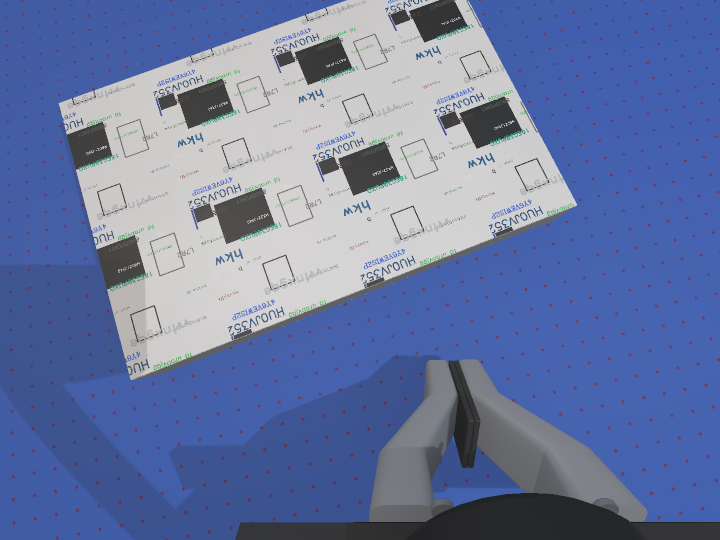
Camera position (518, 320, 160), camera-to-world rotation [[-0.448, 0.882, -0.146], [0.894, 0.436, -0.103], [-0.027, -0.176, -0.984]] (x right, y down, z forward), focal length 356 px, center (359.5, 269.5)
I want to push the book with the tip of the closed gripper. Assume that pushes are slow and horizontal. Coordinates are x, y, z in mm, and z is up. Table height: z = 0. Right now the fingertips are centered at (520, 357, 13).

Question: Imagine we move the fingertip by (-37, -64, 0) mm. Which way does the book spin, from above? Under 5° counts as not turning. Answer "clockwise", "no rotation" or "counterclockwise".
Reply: no rotation
